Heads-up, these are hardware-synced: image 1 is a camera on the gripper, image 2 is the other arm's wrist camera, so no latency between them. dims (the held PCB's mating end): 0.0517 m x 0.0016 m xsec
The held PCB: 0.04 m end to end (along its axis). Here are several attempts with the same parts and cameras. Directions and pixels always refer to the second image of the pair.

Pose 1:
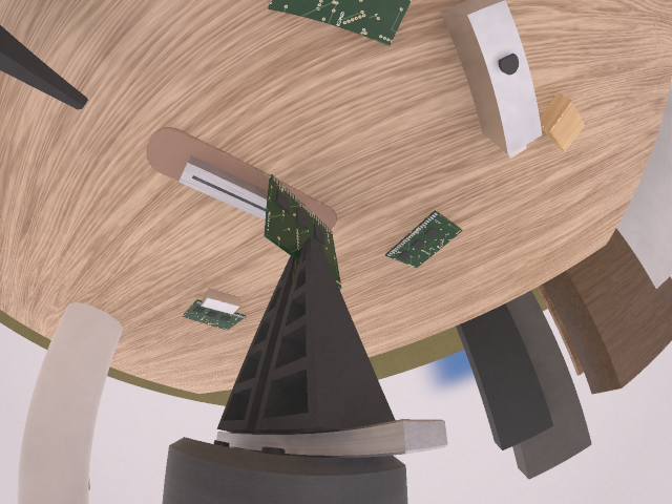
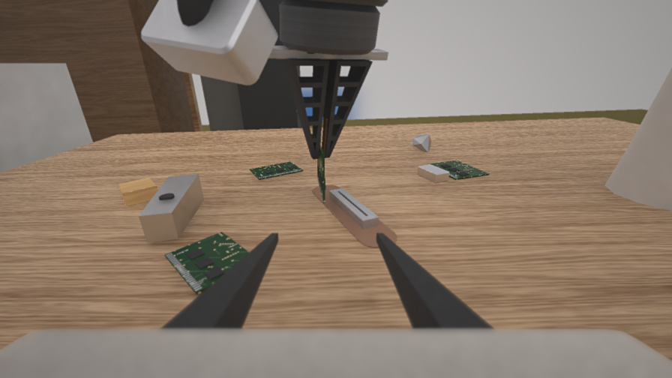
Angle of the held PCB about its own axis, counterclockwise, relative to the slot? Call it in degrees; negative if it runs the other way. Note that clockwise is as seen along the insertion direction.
-15.4
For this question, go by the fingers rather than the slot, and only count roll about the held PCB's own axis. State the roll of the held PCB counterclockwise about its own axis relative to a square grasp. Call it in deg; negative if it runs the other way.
-15.6
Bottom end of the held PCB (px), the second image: (320, 190)
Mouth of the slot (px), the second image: (351, 202)
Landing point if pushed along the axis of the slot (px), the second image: (321, 192)

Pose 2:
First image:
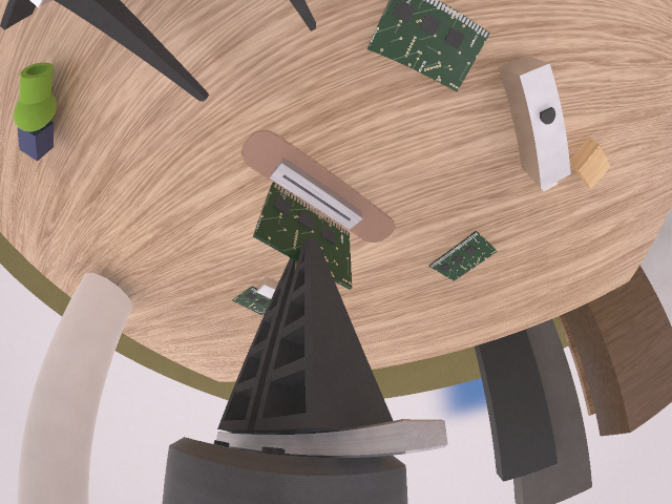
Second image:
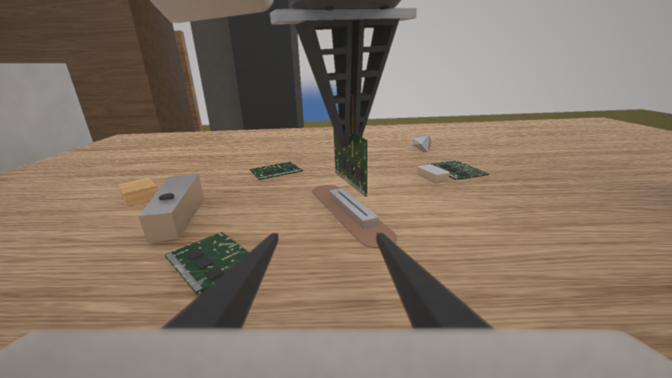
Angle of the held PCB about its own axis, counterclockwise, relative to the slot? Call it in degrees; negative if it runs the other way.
0.0
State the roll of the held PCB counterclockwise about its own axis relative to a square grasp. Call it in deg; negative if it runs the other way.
0.0
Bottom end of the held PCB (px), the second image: (349, 183)
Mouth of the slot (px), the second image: (351, 202)
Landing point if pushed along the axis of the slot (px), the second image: (350, 206)

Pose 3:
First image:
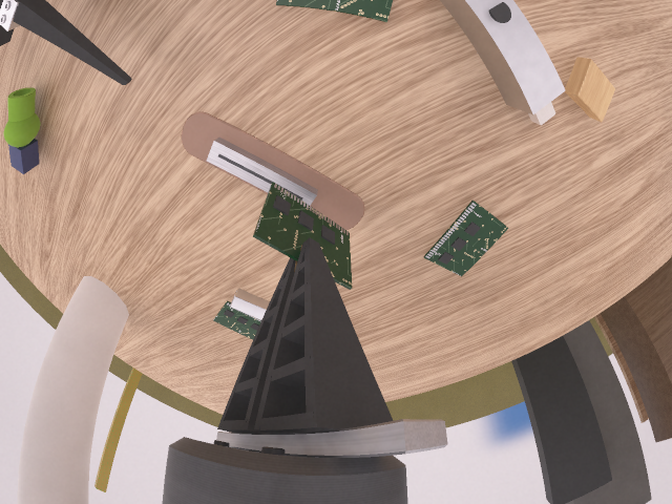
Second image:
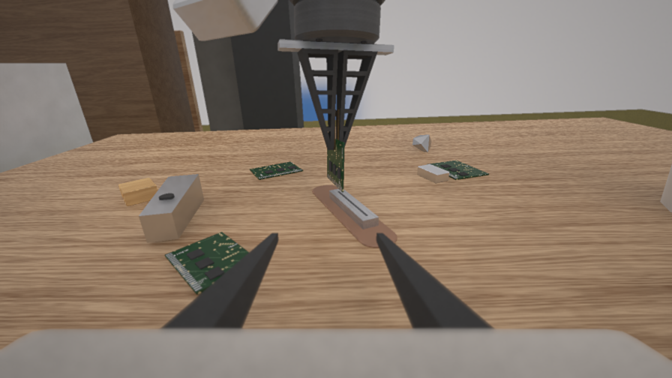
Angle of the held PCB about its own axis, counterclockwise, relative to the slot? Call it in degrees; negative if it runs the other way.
-8.3
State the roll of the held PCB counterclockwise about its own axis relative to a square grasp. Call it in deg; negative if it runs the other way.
0.0
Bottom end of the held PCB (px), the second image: (334, 184)
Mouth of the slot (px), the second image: (351, 202)
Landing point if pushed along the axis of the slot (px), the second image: (334, 188)

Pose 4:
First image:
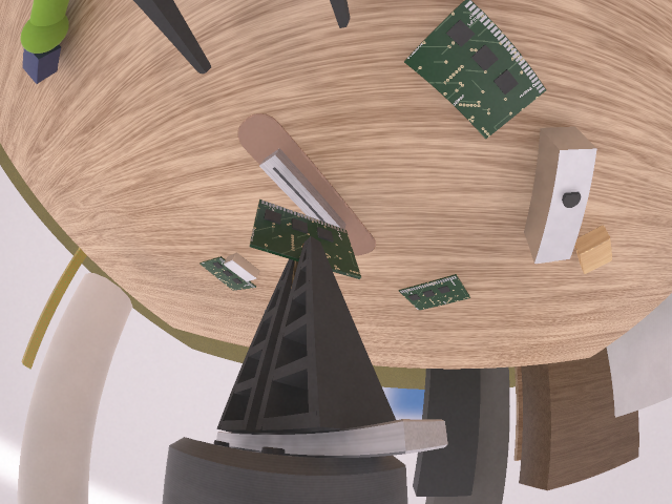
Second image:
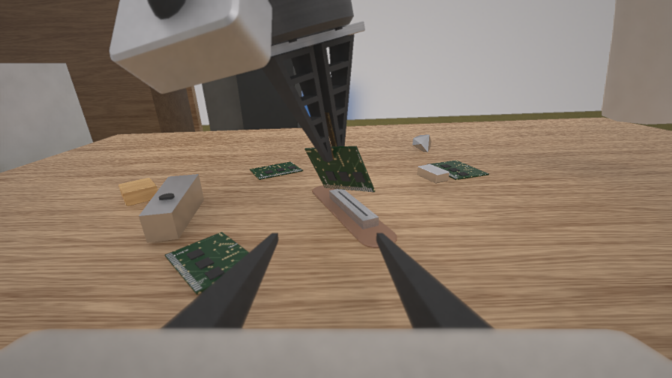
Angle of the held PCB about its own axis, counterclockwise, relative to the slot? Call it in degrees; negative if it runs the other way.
+27.4
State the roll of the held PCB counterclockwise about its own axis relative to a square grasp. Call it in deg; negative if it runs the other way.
+12.9
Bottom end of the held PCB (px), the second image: (348, 189)
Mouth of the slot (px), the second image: (351, 202)
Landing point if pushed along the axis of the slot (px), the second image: (348, 201)

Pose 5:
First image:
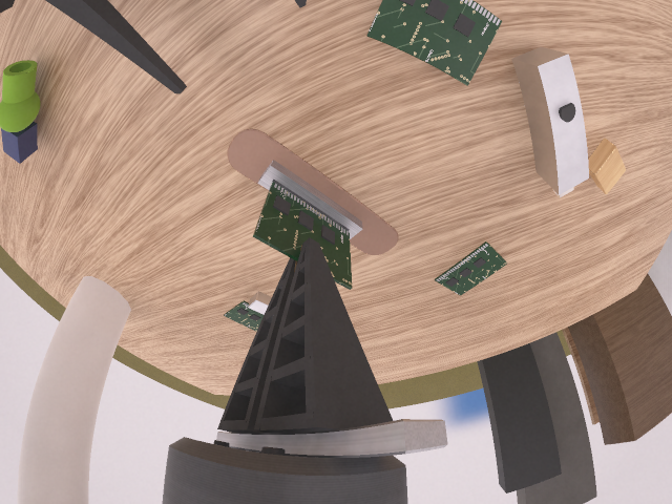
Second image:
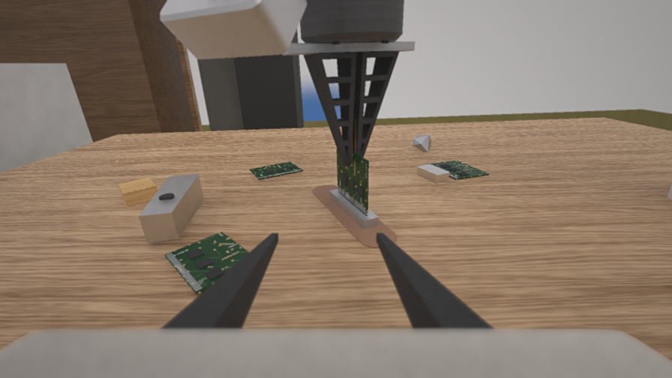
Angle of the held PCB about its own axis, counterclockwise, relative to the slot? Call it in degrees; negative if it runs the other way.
0.0
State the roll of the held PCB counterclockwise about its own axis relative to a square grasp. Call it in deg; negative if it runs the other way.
0.0
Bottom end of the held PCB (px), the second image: (351, 200)
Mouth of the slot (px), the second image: (351, 202)
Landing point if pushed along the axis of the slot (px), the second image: (351, 202)

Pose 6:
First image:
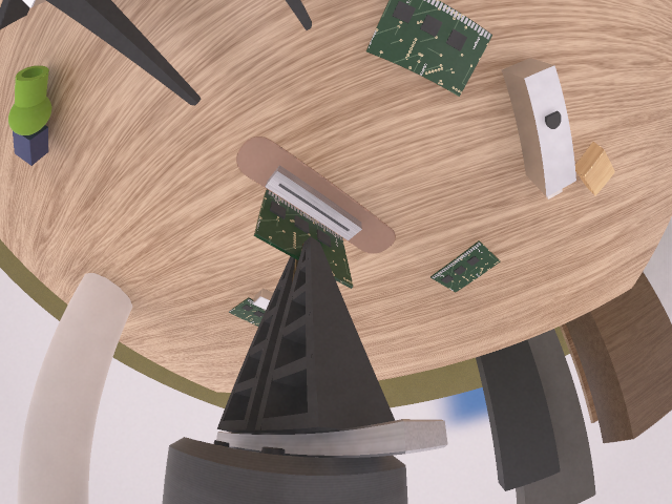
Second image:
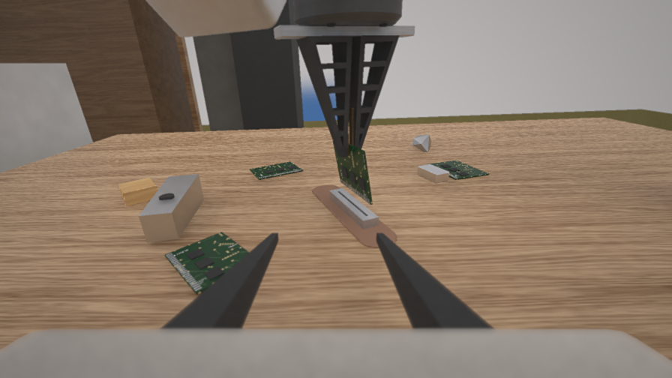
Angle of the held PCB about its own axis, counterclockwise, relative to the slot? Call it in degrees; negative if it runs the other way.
0.0
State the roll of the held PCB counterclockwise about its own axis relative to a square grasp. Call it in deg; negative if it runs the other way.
0.0
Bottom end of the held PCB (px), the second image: (355, 192)
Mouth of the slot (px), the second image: (351, 202)
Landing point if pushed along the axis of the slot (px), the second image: (355, 205)
